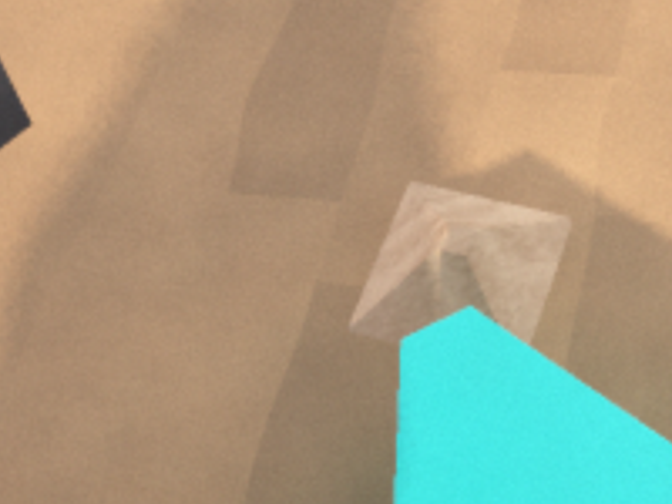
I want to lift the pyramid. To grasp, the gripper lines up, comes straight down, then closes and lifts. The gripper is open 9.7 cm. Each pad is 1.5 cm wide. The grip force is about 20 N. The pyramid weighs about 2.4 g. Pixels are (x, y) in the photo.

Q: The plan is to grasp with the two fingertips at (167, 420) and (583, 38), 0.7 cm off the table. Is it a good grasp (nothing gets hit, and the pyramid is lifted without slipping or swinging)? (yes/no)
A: no
